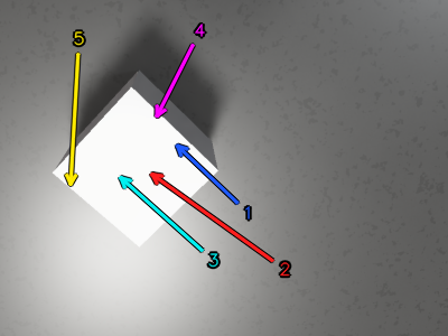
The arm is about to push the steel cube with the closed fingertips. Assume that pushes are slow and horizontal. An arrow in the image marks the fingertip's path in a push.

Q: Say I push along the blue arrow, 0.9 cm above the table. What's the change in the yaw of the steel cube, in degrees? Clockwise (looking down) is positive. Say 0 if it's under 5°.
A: -17
